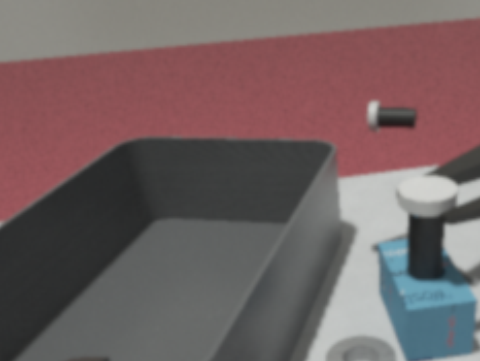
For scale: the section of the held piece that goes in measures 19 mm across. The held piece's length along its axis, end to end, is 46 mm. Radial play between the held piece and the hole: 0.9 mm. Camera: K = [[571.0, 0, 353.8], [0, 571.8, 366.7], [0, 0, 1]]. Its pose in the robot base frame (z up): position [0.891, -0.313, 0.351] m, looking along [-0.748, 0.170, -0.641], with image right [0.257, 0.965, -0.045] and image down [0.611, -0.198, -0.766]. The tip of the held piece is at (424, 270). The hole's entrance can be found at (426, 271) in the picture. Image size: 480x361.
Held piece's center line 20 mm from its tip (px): (425, 236)
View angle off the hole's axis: 59°
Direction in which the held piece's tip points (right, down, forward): [0.04, 0.76, 0.65]
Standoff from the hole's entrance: 1.6 mm
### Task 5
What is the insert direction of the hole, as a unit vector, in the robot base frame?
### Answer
[0.00, 0.00, -1.00]
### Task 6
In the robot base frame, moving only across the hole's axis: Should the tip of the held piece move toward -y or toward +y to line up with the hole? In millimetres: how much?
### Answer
1.7 mm +y
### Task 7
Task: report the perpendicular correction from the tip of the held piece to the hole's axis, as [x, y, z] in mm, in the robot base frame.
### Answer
[-0.9, 1.7, 0.0]
